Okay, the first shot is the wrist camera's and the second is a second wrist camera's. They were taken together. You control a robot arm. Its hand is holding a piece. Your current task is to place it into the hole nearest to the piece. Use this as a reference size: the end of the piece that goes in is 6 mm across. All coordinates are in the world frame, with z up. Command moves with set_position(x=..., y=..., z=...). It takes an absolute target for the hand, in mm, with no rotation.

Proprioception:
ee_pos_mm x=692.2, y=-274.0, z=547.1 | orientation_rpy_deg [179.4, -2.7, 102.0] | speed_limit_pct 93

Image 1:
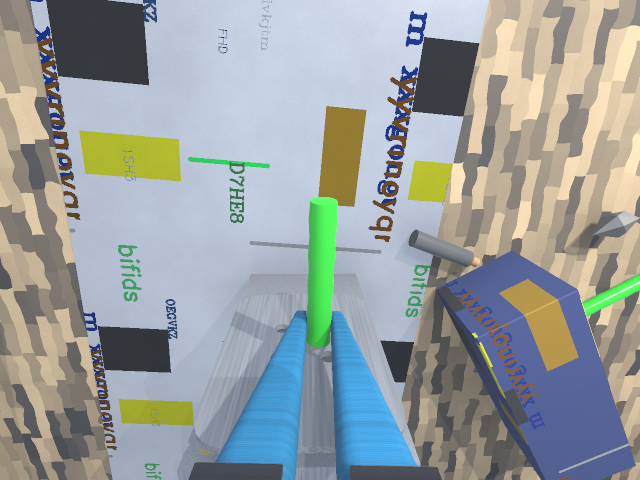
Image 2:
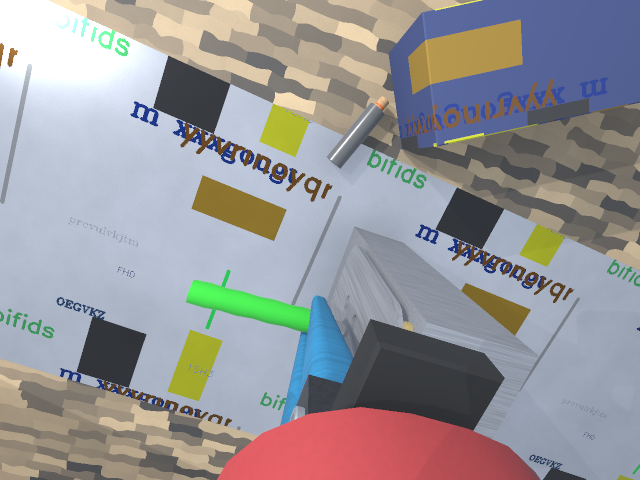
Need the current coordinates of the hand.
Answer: x=692.2, y=-274.0, z=547.1
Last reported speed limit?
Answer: 93%
